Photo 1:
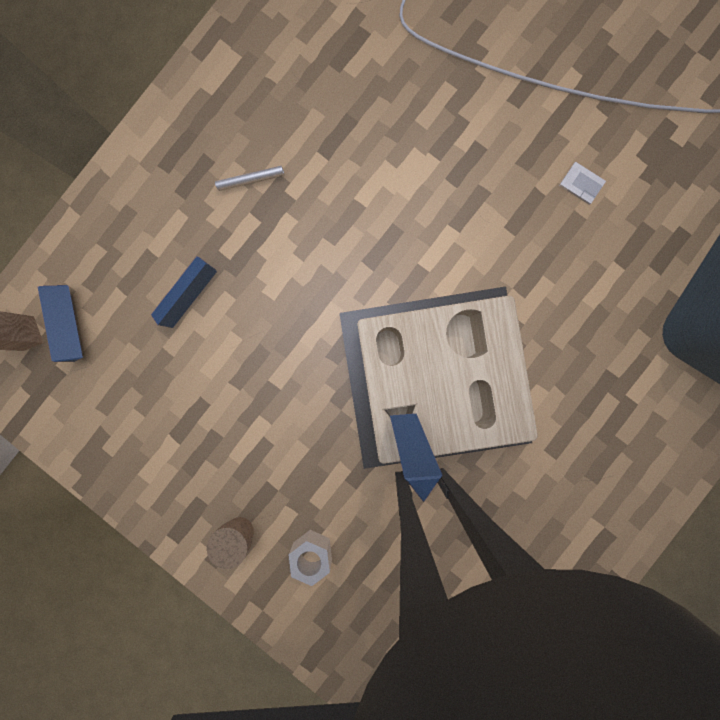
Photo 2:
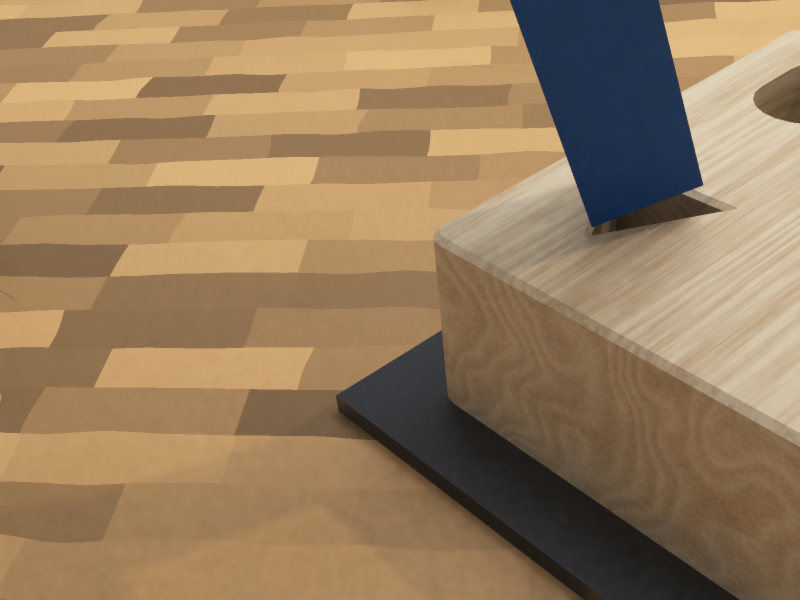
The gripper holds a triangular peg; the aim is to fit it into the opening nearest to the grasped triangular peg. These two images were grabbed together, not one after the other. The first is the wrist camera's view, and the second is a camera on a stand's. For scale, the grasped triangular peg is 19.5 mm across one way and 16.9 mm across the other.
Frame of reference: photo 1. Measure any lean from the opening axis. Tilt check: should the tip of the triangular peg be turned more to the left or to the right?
right

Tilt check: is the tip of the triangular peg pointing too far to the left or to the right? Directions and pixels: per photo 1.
left

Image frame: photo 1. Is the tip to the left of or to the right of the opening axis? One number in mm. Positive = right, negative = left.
0.8

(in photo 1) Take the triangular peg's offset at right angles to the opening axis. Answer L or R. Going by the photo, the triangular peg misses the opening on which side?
R

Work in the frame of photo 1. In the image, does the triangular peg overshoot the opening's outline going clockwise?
Yes.

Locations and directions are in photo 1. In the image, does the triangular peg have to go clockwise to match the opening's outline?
No.

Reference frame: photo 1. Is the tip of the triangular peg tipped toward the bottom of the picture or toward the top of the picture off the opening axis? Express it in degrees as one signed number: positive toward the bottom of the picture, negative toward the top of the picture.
-19.8

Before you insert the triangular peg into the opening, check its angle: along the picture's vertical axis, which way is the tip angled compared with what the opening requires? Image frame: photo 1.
Up

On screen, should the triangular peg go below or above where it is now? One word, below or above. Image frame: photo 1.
above
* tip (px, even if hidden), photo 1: (403, 420)
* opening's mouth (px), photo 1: (401, 416)
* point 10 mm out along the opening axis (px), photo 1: (403, 419)
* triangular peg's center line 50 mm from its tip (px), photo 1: (417, 466)
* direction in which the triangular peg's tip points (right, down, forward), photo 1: [-0.02, -0.32, 0.95]
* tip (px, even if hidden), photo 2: (638, 188)
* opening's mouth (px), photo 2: (644, 199)
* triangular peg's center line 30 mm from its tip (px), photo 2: (598, 56)
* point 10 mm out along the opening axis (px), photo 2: (646, 148)
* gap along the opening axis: 3.3 mm
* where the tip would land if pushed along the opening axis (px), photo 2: (638, 205)
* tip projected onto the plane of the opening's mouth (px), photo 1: (402, 419)

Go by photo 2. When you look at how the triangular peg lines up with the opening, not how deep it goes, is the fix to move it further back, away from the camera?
Yes

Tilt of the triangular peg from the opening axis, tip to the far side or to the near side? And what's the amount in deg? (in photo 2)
far side, 15.2 deg

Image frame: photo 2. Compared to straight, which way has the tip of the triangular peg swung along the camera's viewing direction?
Away from the camera

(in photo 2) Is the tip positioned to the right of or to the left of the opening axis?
left
